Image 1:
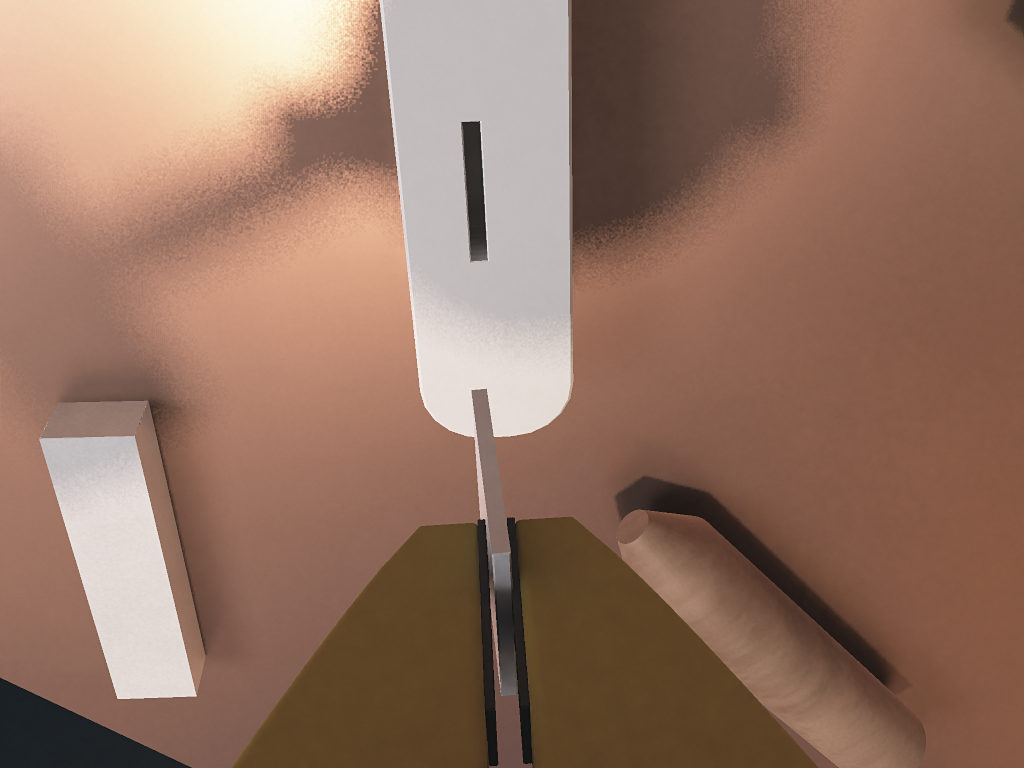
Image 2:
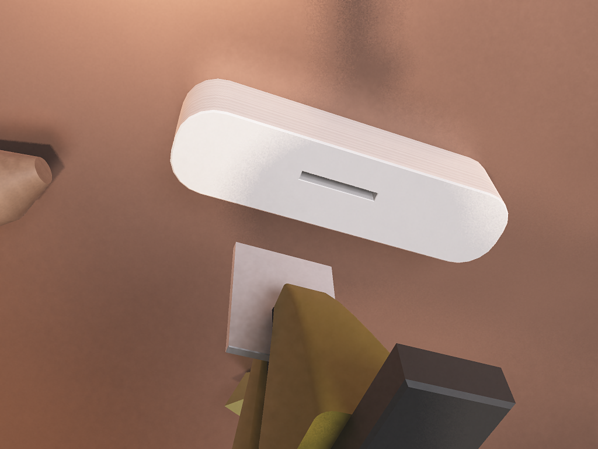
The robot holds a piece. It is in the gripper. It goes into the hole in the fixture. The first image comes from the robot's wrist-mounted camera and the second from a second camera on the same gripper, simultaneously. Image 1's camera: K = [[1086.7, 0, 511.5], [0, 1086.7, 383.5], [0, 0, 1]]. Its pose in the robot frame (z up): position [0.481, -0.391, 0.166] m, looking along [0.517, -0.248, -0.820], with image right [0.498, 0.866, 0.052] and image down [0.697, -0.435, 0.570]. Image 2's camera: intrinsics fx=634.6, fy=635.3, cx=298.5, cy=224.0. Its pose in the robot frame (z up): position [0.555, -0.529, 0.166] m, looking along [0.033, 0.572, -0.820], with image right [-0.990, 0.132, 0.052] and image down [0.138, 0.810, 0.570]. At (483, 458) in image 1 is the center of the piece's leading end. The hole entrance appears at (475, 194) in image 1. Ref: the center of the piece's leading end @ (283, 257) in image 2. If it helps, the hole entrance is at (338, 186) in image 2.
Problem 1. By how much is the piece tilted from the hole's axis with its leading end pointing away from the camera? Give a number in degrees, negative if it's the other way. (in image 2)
-2.6

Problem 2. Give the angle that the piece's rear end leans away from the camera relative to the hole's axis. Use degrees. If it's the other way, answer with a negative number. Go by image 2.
2.6

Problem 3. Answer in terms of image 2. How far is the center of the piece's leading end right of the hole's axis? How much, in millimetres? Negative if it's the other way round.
-17.1

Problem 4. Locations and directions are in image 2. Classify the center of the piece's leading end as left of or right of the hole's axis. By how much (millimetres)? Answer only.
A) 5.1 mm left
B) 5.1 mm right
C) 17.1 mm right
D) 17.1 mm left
D

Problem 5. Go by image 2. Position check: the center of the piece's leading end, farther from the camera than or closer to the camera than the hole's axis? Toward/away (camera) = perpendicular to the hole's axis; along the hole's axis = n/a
Closer

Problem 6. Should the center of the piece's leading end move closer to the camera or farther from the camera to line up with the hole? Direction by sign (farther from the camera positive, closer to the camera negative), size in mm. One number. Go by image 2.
9.9

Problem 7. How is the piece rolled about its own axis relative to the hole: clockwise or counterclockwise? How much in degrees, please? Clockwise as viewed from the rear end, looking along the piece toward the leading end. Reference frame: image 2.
0.0 degrees
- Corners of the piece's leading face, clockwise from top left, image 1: (471, 389), (486, 387), (494, 521), (480, 522)
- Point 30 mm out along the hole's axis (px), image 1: (480, 285)
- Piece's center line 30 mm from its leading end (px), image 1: (504, 616)
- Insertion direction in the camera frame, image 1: [-0.05, -0.57, 0.82]
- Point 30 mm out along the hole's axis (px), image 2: (350, 245)
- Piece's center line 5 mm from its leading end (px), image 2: (283, 271)
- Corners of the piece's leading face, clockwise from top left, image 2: (235, 241), (331, 266), (328, 272), (233, 247)
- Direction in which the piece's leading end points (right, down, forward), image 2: [-0.03, -0.61, 0.79]
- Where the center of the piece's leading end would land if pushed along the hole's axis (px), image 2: (278, 165)
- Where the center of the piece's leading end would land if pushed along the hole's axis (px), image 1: (475, 299)
